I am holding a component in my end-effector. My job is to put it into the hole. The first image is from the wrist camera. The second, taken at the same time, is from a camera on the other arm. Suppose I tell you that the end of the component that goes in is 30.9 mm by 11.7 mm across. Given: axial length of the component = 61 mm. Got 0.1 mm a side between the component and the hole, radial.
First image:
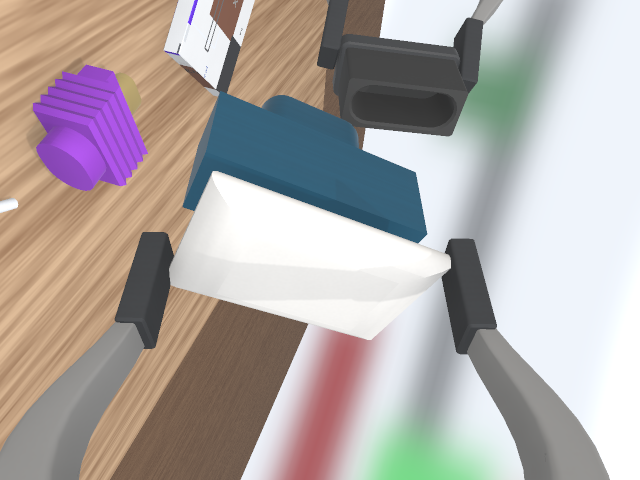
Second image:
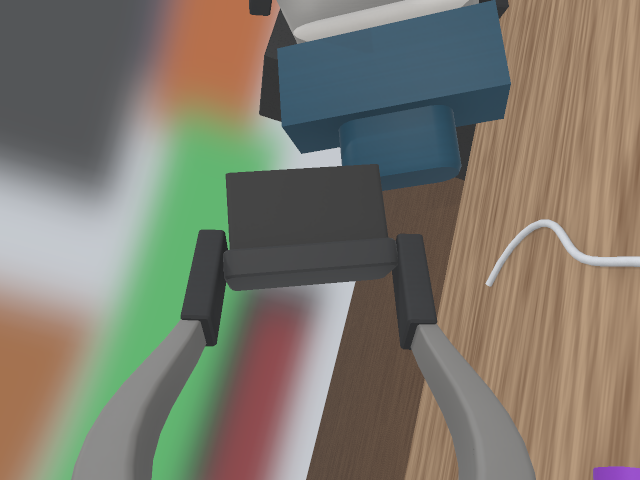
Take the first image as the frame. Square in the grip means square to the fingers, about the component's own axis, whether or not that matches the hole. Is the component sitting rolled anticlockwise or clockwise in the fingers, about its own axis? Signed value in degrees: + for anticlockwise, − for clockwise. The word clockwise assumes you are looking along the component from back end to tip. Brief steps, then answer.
Across its tip, its midline runs from [265, 104] to [352, 140]
Square in the fingers, that would run from [262, 121] to [358, 124]
So it's rolled about 25° clockwise
=> -25
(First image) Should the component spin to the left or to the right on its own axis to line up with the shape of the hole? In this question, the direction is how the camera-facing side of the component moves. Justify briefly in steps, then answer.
Across its tip, its midline runs from [265, 104] to [352, 140]
Matched to the hole, that would run from [262, 117] to [358, 128]
So it's rolled about 19° to the right
=> Left
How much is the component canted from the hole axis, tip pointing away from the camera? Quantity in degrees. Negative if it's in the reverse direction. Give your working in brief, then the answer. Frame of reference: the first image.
Tip at [310, 123]
50 mm back along its center line: [307, 249]
If it were straight, that would be at [313, 248]
The difference has a component of 0.4 px further from the camera
At about 2.87 px/mm, that's 0.4 / 2.87 = 0.1 mm
Its back end leans asin(0.1 / 50) = 0° that way
=> 0
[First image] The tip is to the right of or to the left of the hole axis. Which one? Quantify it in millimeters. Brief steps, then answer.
Tip at [310, 123], hole at [403, 108]
Gap along the axis ≈ 1.2 mm
Pushed straight in, it lands at [310, 120]
Its miss has a component of 93.5 px to the left
Scale that way ≈ 3.37 px/mm
Offset = 93.5 / 3.37 = 27.7 mm
=> 27.7 mm left
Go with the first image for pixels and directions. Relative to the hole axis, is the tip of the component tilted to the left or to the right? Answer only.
Right
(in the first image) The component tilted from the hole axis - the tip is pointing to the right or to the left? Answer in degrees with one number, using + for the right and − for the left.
2
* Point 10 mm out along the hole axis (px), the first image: [407, 128]
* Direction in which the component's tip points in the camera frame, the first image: [0.00, -0.74, 0.67]
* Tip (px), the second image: [401, 180]
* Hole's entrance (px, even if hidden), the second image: [301, 180]
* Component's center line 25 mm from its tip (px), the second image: [391, 95]
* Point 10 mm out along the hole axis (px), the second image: [298, 142]
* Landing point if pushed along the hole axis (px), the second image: [402, 185]
